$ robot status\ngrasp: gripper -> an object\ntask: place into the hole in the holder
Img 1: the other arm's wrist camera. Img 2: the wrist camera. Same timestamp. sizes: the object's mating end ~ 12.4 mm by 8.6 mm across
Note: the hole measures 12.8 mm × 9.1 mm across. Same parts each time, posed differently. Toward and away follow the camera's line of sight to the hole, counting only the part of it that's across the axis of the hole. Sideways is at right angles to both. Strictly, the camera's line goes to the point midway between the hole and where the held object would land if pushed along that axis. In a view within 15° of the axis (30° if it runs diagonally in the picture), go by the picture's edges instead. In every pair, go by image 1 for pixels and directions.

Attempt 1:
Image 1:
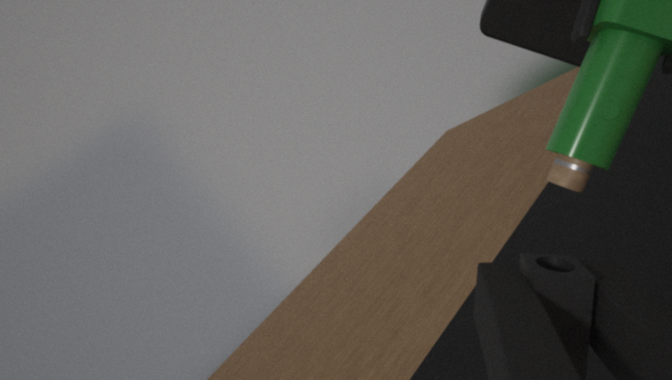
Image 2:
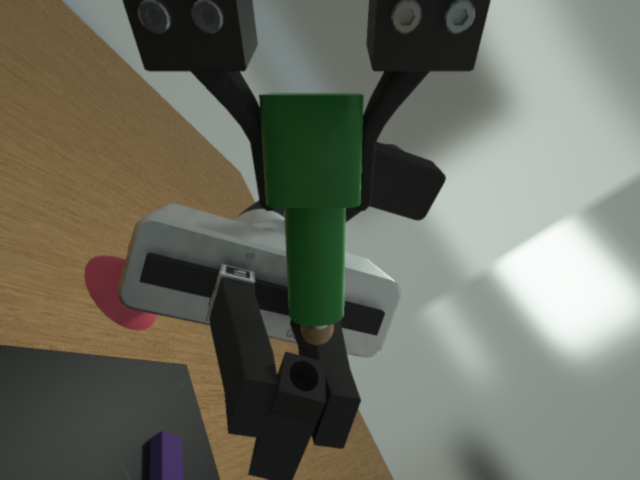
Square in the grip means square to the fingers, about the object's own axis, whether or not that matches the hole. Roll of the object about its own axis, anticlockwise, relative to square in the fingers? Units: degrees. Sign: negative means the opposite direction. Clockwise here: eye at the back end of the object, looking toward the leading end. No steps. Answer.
0

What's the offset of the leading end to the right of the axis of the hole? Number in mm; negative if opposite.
0.6

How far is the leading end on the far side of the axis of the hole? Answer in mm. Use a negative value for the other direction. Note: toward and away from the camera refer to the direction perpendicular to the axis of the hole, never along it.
5.4
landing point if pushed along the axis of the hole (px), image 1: (557, 258)

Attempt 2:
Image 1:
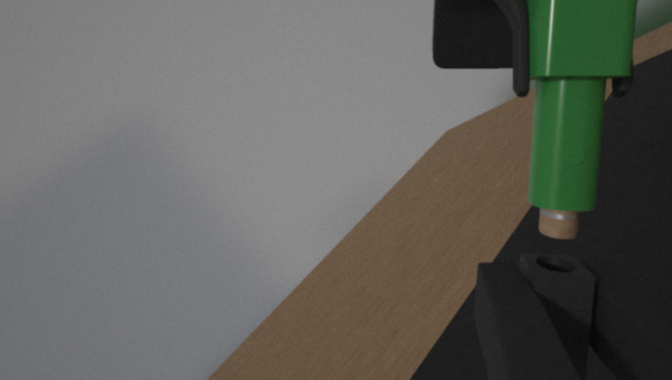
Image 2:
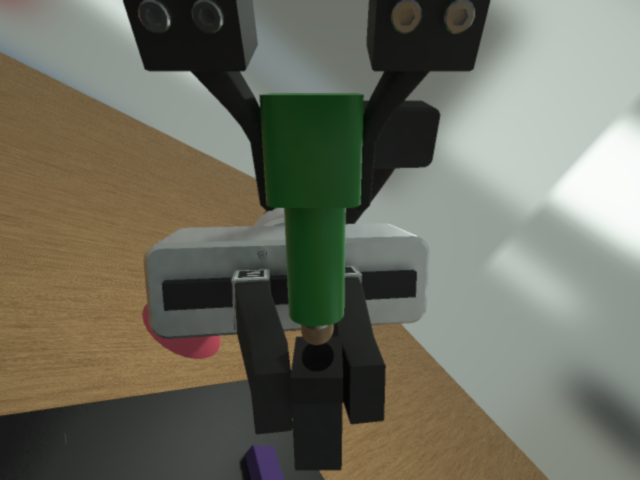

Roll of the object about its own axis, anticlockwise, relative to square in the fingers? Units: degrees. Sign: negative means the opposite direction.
0

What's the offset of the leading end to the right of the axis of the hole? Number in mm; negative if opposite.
0.0

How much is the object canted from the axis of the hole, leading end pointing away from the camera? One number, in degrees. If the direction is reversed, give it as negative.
0

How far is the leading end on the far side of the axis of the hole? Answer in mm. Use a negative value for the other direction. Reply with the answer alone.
0.0
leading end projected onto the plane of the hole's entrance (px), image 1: (555, 264)

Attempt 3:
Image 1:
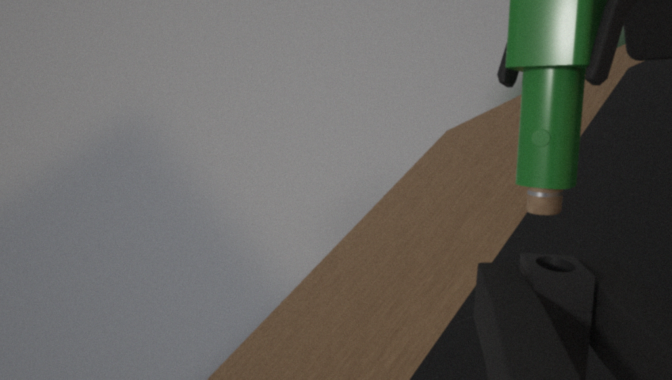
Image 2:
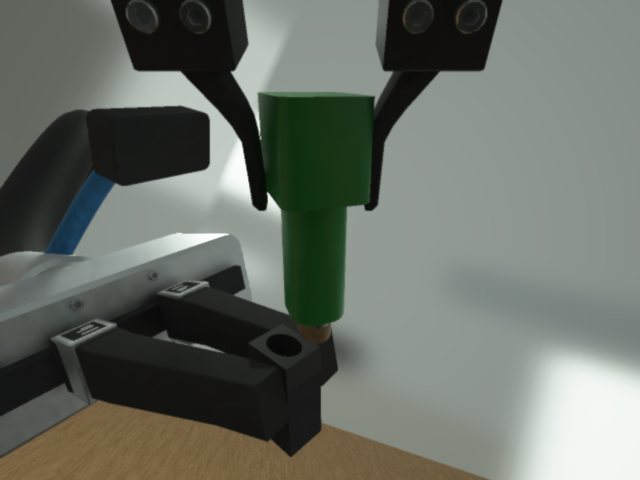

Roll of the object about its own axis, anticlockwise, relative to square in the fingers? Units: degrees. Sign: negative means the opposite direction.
20

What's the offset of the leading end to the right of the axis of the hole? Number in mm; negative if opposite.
-3.7

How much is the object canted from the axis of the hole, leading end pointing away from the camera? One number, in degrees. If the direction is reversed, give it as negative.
-1

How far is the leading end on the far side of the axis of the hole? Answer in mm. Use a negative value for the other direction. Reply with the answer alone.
11.9
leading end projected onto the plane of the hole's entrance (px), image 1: (540, 250)
